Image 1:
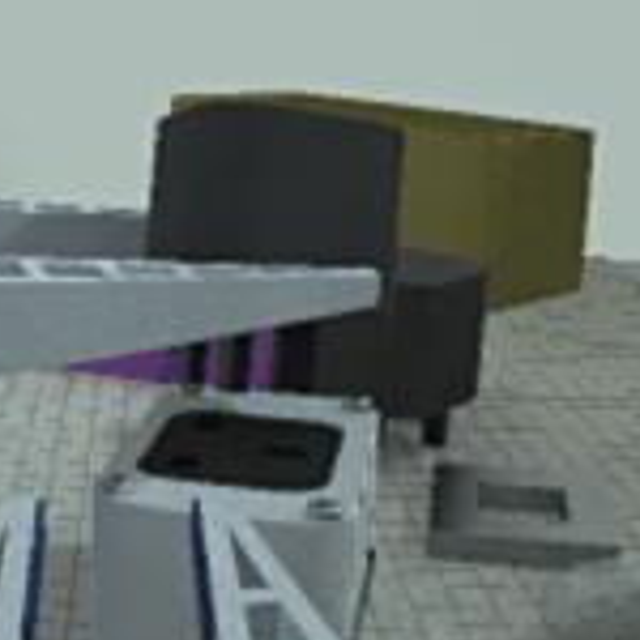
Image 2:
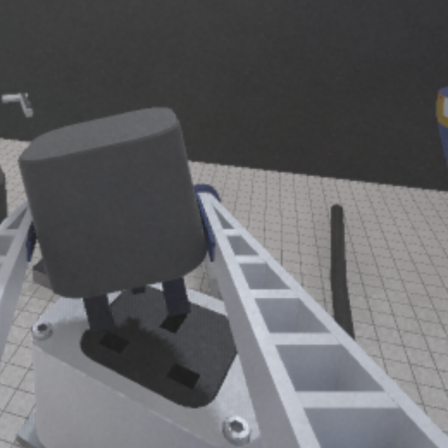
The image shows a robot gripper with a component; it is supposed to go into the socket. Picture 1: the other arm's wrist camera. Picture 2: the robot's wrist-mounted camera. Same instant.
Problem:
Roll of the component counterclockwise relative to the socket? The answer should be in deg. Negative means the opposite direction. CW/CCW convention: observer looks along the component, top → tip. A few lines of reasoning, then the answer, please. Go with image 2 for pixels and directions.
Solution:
Across its tip, its midline runs from [94, 310] to [186, 291]
Matched to the socket, that would run from [102, 295] to [182, 306]
So it's rolled about 32° counterclockwise
Final answer: 32
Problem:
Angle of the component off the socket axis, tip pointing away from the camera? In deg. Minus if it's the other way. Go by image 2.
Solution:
-7
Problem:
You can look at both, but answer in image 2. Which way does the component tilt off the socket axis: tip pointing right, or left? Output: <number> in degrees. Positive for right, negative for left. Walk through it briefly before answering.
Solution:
Tip at [140, 300]
50 mm back along its center line: [102, 140]
If it were straight, that would be at [141, 143]
The difference has a component of 41.0 px left
At about 3.55 px/mm, that's 41.0 / 3.55 = 11.5 mm
Its top leans asin(11.5 / 50) = 13° that way, so its tip points right
Final answer: 13
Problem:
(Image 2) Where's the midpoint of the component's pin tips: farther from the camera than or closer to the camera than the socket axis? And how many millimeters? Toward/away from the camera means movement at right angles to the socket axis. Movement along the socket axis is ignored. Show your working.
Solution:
Image 2: tip at [140, 300], socket at [162, 336]
Image 1: tip at [254, 392], socket at [244, 448]
Let g be the gap along the axis, d the offset away from image 2's camera, and s the offset to the right in image 2
s ≈ -6.9 mm
In image 2 it looks 9.0 mm out along the axis: 0.74 g + 0.67 d + 0.02 s = 9.0
In image 1 it looks 1.3 mm across the axis (right is positive): 0.95 d + 0.32 s = 1.3
Solving: g = 9.0 mm, d = 3.7 mm
Final answer: 3.7 mm farther
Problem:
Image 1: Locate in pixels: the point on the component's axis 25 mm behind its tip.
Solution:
[266, 265]
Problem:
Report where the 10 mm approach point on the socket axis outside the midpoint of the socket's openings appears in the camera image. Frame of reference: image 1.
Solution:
[247, 398]
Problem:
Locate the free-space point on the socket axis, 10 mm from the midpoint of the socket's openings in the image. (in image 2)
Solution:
[163, 307]
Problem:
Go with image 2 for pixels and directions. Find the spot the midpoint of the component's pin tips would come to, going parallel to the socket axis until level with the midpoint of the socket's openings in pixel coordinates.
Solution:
[139, 325]
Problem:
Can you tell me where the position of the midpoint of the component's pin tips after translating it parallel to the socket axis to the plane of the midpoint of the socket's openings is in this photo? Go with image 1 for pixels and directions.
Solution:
[252, 435]
